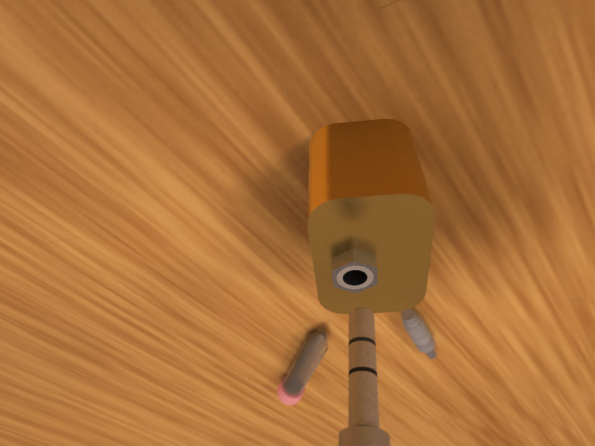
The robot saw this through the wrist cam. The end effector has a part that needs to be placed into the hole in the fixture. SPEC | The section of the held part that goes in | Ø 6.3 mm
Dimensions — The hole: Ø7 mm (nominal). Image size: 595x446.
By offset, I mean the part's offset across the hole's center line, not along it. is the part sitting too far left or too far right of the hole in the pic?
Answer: too far right

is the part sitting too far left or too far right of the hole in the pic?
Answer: too far right

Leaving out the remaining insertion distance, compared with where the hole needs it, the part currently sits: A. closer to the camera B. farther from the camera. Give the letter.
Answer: A

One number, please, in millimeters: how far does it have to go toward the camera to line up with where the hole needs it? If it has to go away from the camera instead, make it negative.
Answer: -4.1 mm

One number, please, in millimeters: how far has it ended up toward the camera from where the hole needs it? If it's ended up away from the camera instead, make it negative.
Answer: +4.1 mm

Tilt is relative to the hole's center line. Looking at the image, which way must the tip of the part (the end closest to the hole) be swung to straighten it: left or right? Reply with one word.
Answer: left

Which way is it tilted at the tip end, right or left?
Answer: right
